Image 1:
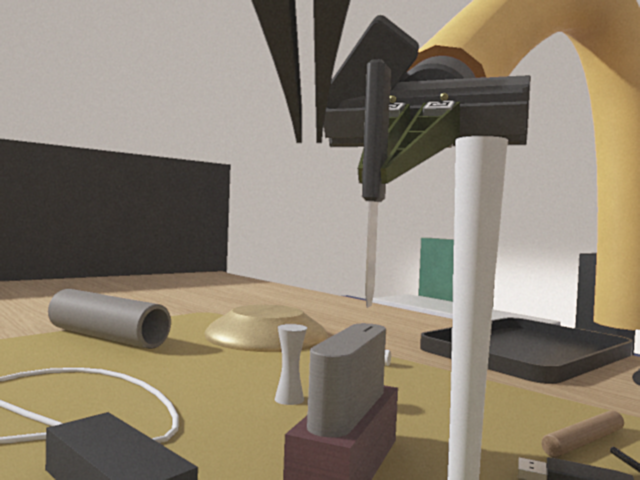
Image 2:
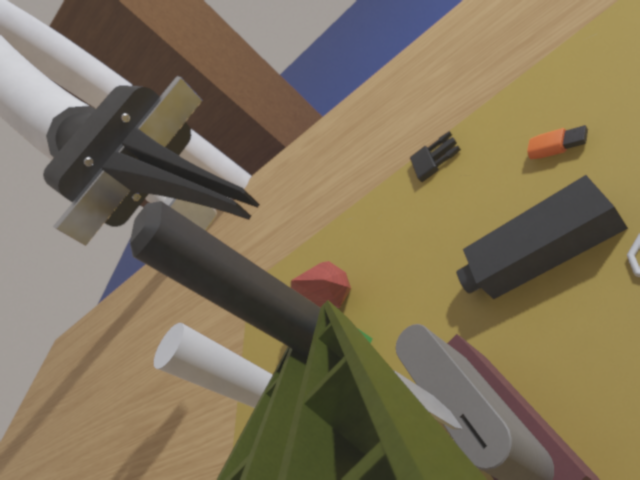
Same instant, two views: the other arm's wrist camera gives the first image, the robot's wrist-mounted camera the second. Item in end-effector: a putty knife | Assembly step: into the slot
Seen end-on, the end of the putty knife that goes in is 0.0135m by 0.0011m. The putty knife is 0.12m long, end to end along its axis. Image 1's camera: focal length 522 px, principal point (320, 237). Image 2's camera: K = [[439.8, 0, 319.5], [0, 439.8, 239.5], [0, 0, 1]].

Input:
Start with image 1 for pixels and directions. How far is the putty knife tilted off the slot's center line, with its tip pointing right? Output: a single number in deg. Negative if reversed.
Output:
0
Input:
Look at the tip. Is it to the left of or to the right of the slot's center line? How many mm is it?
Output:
0.0 mm
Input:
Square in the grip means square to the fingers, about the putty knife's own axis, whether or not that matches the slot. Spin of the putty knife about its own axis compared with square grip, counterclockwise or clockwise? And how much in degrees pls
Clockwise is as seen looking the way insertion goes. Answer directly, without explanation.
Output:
0 degrees
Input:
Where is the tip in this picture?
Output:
(369, 306)
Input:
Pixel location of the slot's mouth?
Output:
(368, 328)
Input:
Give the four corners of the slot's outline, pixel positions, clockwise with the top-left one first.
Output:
(362, 331), (370, 326), (374, 326), (366, 331)
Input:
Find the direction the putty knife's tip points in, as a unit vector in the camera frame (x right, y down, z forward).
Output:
[-0.04, 1.00, 0.04]
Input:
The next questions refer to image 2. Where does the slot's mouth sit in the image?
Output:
(472, 430)
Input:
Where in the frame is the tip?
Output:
(455, 420)
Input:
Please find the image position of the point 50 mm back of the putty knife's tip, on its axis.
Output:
(360, 360)
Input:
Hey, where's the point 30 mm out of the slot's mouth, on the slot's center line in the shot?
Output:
(423, 400)
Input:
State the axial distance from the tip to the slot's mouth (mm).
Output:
11.1 mm
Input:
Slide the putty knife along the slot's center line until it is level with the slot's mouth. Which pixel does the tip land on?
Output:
(472, 430)
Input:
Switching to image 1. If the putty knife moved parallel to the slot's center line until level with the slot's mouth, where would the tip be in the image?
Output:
(368, 328)
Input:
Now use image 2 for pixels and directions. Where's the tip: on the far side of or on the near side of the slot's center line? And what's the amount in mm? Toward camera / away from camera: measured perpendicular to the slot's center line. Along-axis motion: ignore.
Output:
0.0 mm
